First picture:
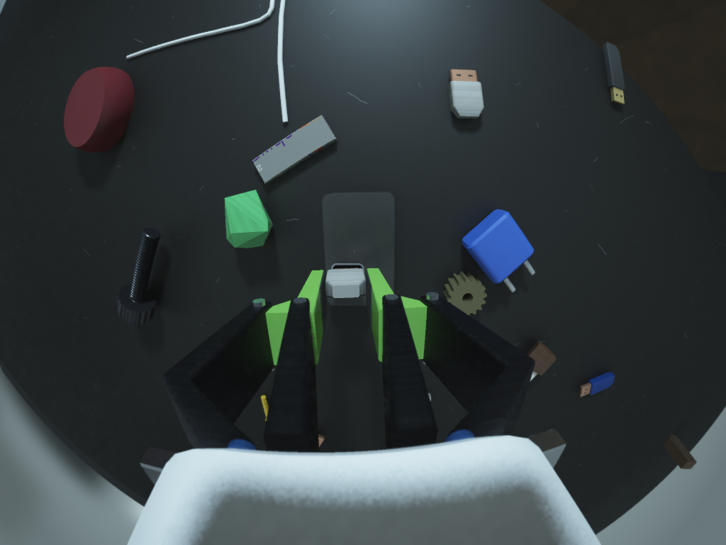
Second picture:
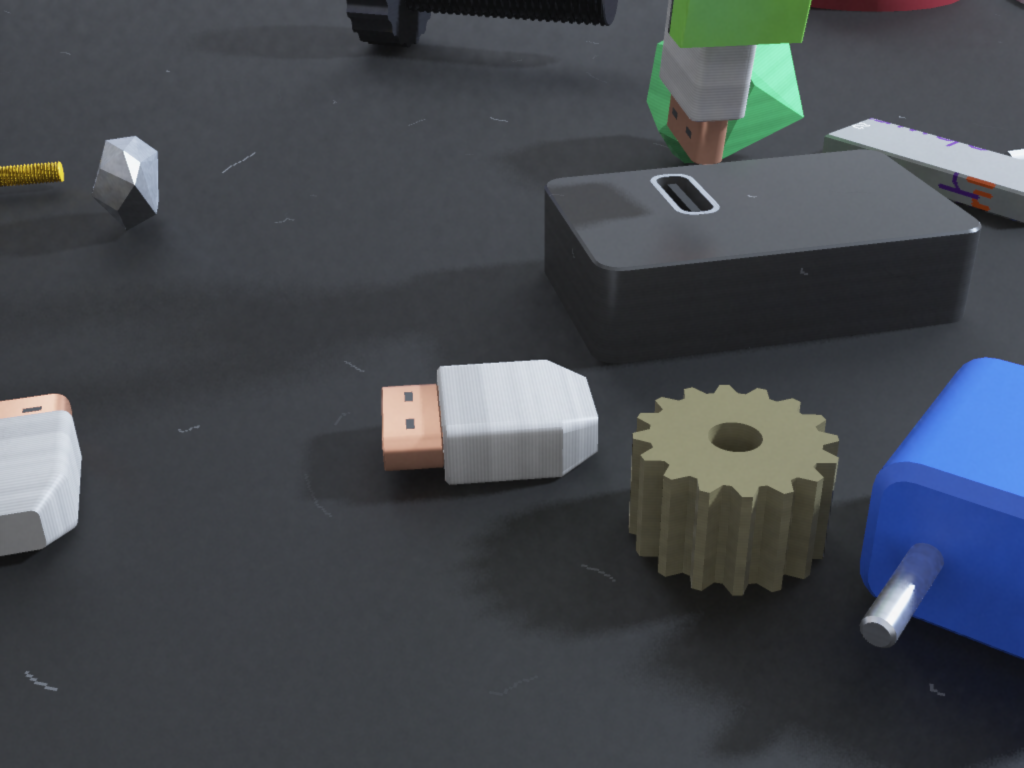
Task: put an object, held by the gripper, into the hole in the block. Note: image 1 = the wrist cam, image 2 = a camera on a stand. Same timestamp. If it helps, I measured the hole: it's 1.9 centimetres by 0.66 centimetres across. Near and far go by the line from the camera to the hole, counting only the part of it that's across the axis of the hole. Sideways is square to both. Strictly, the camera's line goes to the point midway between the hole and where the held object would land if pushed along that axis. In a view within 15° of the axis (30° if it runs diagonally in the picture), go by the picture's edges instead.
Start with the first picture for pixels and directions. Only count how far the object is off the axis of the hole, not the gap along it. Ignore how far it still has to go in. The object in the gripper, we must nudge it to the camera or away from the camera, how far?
Away from the camera, 1.2 mm.

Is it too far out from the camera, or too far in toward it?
Too far in toward the camera, 1.2 mm.

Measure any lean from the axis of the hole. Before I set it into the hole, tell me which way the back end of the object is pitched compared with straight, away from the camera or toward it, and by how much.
Toward the camera by 5°

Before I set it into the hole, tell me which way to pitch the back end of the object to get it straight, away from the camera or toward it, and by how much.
Away from the camera by 5°

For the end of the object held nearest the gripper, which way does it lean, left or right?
right

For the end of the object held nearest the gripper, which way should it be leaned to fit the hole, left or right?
left
